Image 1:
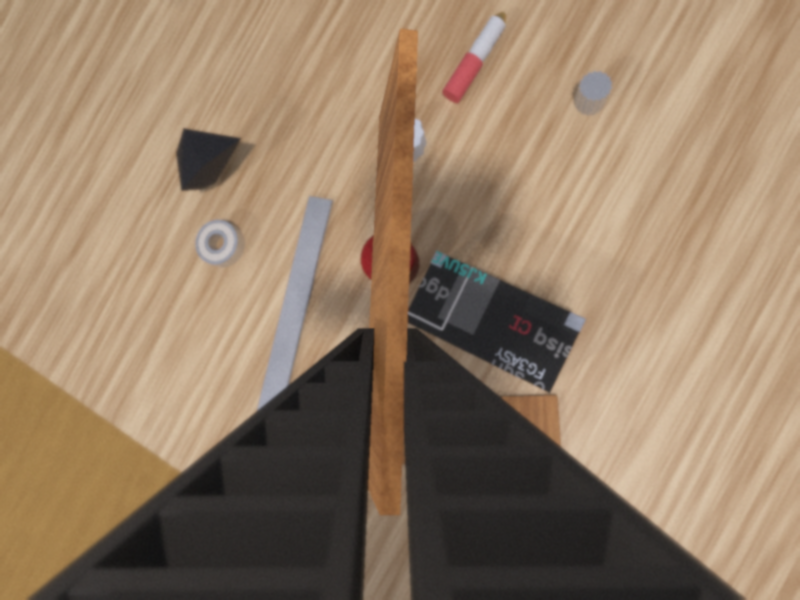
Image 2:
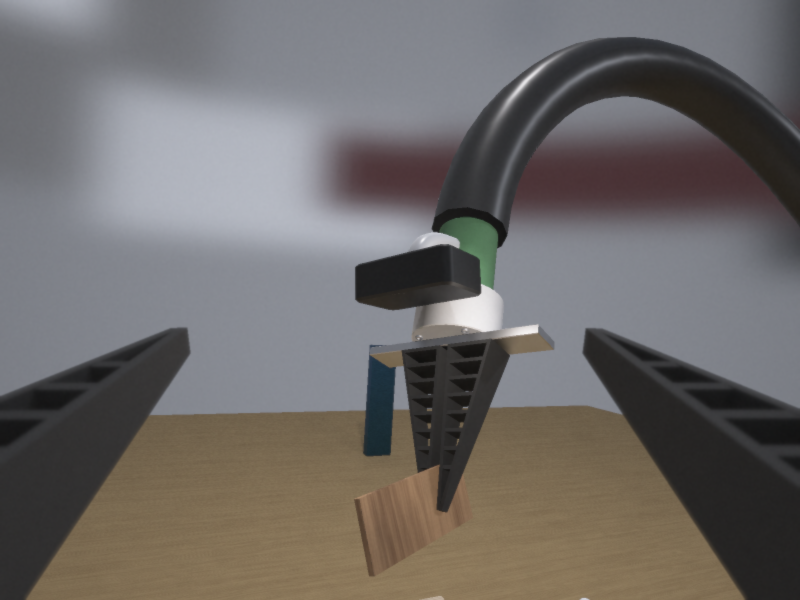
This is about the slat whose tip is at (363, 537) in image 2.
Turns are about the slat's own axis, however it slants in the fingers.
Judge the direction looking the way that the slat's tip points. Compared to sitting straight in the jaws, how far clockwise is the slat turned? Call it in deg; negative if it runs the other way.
7.4

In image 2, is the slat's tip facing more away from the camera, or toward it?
Toward
